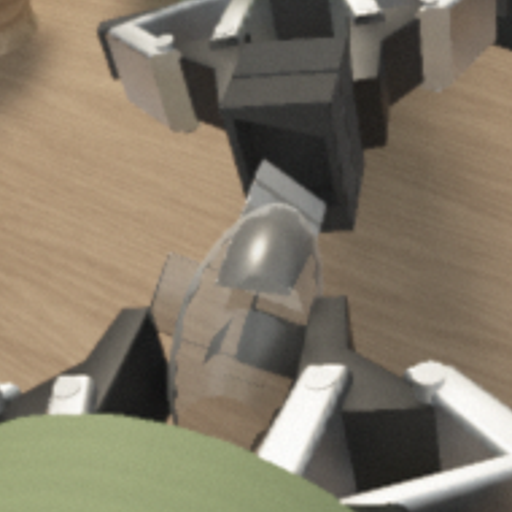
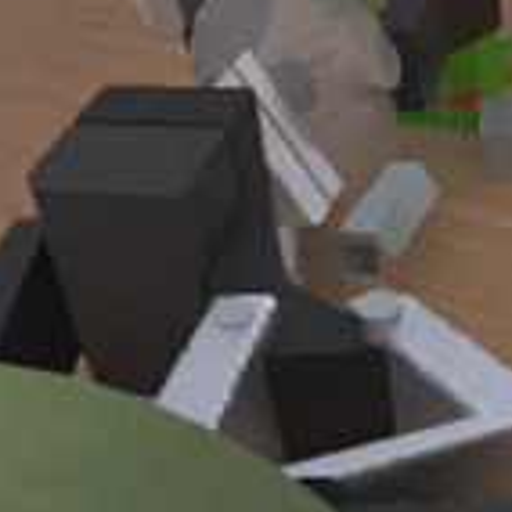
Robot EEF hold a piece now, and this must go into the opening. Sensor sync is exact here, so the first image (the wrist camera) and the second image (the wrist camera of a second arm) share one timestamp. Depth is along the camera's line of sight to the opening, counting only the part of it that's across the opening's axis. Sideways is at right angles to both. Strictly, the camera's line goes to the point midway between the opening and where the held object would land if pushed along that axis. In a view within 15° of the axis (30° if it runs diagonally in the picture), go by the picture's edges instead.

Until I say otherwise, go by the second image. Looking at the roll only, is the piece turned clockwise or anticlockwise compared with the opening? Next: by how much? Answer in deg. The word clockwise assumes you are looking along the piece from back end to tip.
29° clockwise
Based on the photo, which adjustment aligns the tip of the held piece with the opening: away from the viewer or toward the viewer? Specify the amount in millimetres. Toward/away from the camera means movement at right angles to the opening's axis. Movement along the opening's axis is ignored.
1.4 mm toward
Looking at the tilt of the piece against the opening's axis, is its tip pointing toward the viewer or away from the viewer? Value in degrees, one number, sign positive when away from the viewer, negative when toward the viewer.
2
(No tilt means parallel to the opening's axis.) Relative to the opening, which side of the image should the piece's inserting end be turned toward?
Right
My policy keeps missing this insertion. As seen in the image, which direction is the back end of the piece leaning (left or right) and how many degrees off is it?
Right, 2 degrees
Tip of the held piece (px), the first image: [279, 215]
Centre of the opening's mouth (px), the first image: [289, 174]
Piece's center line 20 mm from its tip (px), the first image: [255, 293]
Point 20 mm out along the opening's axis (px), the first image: [271, 247]
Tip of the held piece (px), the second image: [231, 175]
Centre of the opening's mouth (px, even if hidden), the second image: [200, 195]
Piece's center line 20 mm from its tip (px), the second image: [279, 109]
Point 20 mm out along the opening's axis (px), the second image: [247, 123]
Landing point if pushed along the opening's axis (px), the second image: [209, 210]
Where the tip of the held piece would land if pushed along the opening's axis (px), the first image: [287, 183]
